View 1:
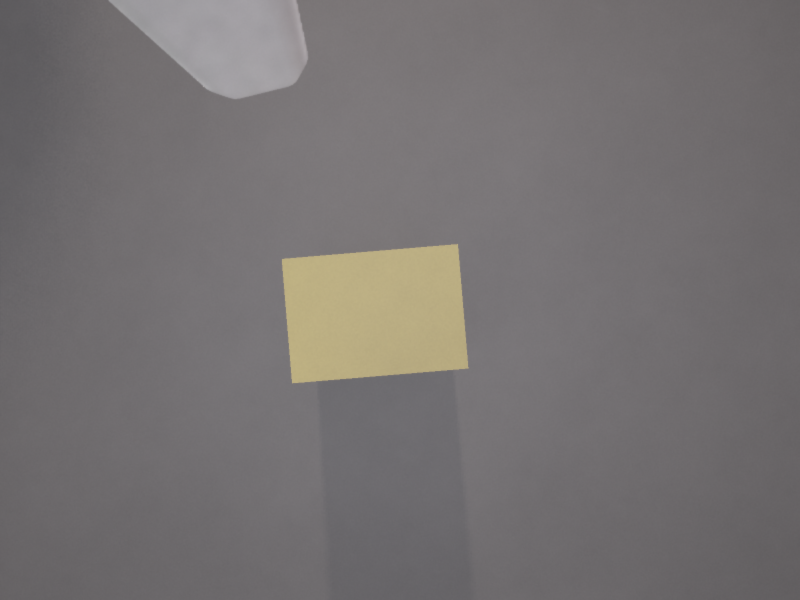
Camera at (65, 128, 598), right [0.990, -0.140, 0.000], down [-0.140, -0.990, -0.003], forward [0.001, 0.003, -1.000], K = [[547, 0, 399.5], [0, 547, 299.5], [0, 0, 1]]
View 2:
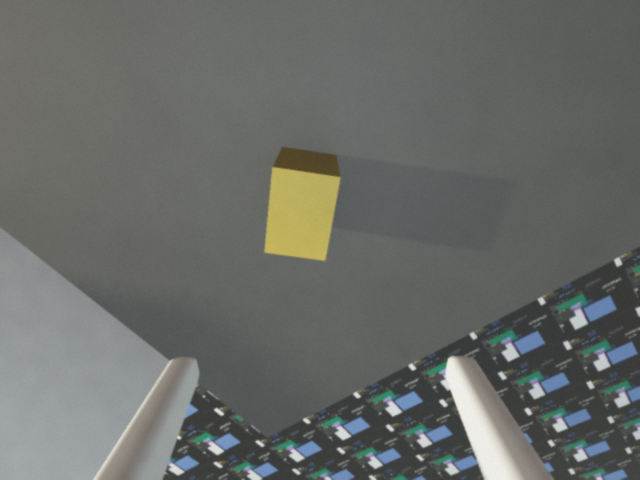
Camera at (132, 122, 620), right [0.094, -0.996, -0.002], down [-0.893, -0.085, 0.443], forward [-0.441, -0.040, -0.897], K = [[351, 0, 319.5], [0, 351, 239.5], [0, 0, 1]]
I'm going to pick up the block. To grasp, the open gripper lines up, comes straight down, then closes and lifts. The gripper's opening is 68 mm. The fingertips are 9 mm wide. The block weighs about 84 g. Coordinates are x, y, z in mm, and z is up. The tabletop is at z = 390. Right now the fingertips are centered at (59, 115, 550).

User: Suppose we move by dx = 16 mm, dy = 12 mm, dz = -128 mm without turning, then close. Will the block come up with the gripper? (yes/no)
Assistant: yes

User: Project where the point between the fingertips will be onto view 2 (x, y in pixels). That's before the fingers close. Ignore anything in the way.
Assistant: (302, 174)

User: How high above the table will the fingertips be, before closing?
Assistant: 31 mm

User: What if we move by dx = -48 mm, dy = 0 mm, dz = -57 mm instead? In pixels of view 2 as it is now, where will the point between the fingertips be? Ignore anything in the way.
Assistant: (312, 349)

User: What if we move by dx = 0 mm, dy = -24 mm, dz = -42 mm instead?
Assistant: (384, 286)

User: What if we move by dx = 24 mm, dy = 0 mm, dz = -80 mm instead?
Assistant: (326, 189)
